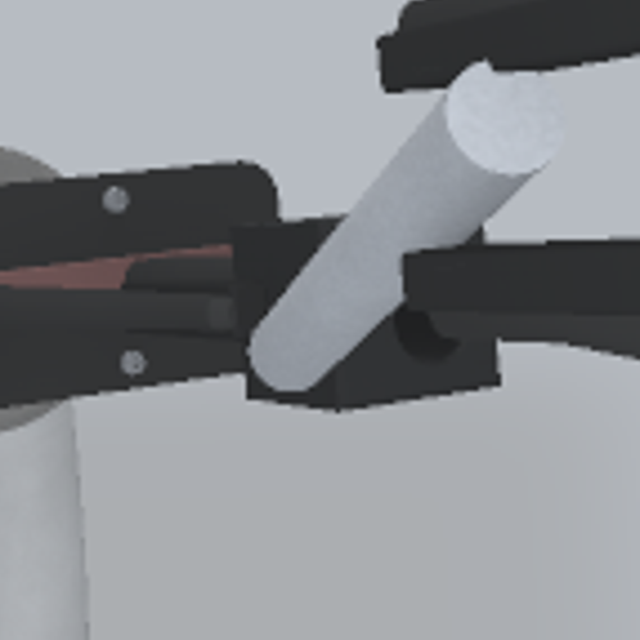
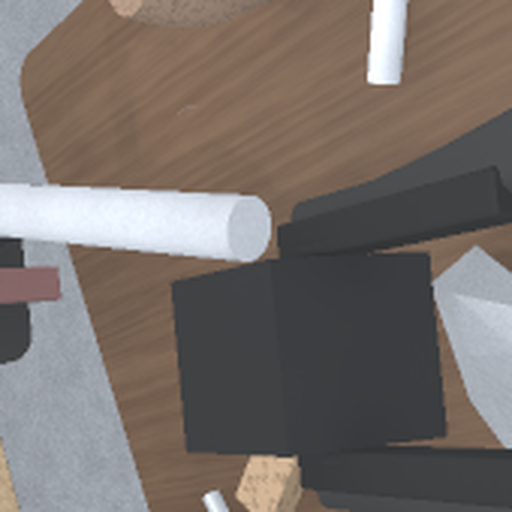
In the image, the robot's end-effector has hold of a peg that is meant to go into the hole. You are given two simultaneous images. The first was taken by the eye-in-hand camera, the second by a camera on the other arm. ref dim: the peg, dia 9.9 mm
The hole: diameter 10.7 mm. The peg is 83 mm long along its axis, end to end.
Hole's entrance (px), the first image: (432,320)
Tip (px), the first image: (288,352)
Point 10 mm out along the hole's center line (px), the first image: (475,322)
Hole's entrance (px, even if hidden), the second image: (262,375)
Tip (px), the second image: (249,228)
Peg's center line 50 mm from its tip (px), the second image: (40,212)
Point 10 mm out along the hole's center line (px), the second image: (228,377)
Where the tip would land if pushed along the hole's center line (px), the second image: (256,226)
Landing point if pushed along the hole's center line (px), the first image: (281,351)
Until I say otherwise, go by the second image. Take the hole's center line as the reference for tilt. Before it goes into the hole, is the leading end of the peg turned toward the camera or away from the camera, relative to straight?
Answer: away
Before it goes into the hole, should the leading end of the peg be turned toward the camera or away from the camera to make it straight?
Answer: toward
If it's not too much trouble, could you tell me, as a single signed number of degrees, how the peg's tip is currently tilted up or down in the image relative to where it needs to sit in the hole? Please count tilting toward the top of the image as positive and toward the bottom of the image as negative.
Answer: -13.4°
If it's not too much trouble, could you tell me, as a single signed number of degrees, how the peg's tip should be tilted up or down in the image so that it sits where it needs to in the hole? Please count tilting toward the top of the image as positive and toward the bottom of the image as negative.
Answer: +13.4°
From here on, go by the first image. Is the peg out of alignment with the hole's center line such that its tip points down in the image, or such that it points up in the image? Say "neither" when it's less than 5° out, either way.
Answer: Down
